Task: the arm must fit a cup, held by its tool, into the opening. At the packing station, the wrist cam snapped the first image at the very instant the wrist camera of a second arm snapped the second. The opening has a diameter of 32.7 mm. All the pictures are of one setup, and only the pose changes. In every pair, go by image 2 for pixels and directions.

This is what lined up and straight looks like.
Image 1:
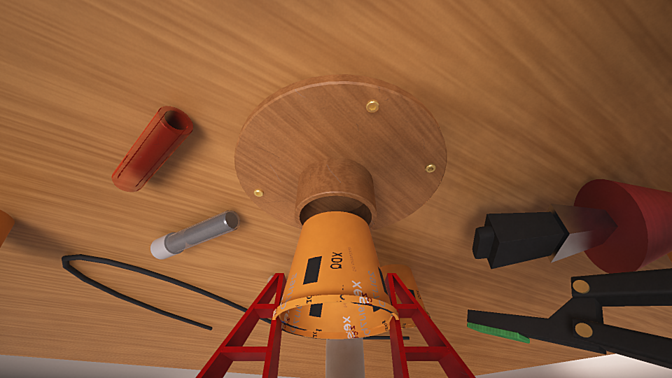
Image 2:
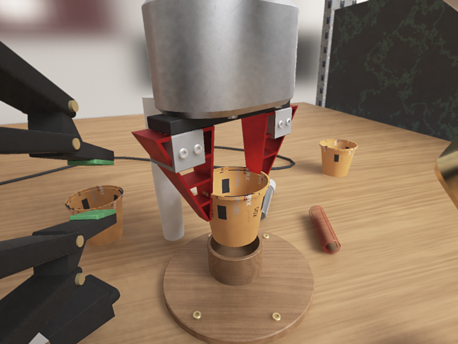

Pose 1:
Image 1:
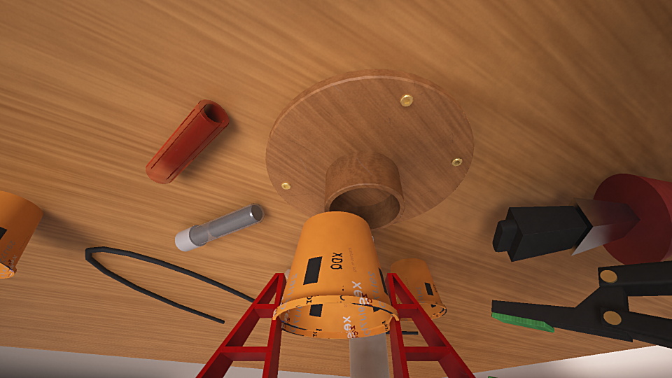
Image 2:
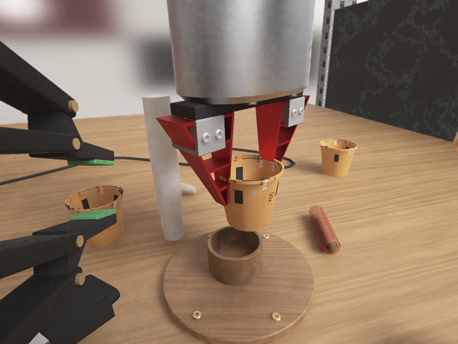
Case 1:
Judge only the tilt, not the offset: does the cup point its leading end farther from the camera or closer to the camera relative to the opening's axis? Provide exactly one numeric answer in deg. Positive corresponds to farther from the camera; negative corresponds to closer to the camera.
0.0

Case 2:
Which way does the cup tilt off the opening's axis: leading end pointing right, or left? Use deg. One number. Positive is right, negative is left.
0.0

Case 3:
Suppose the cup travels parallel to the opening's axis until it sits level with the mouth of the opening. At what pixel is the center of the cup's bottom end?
(248, 232)
